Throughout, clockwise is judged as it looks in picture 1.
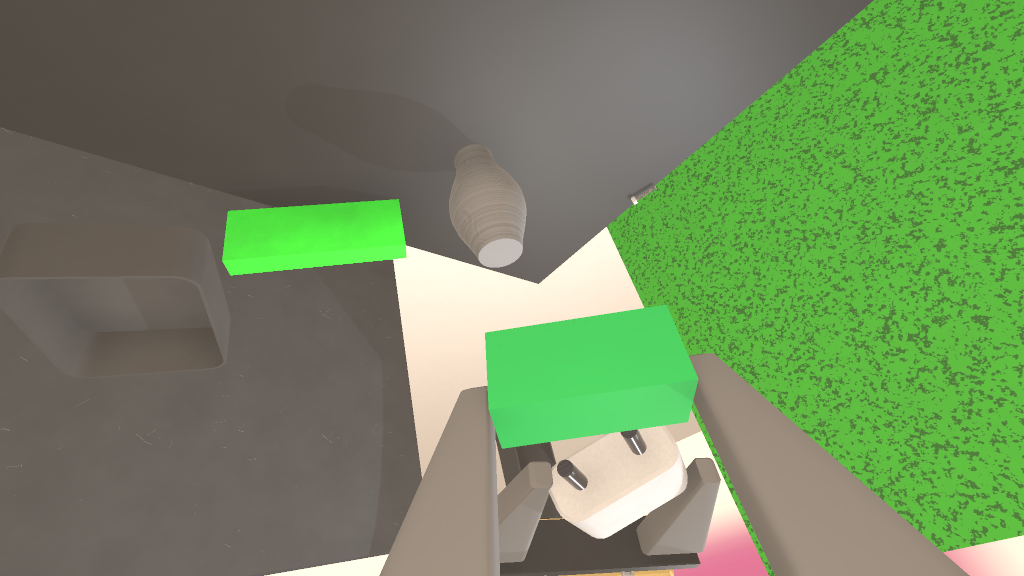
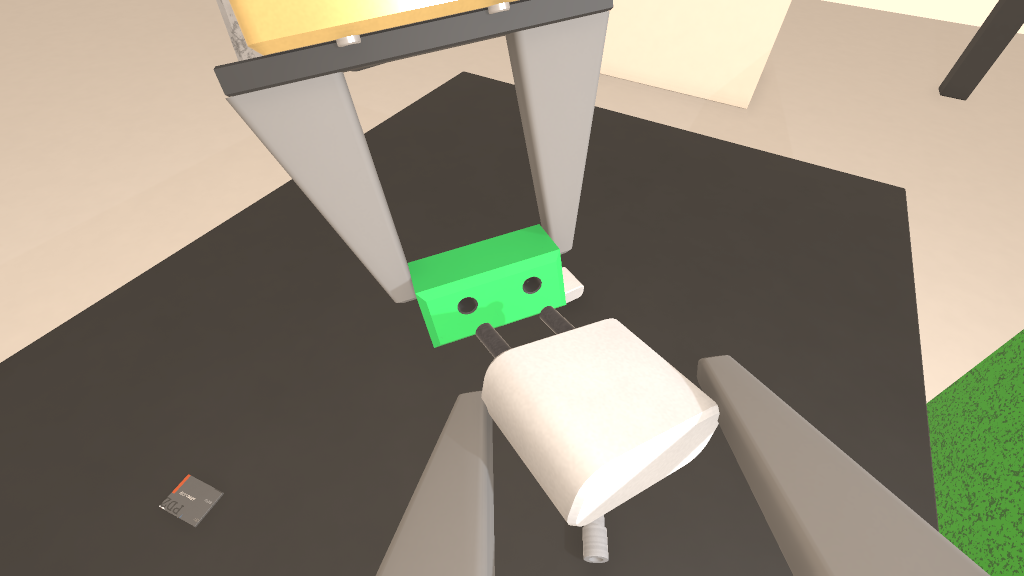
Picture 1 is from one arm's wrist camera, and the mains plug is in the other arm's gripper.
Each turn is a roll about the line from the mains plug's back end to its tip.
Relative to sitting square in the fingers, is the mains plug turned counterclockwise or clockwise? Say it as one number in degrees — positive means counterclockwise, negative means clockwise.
20
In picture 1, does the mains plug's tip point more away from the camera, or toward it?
toward
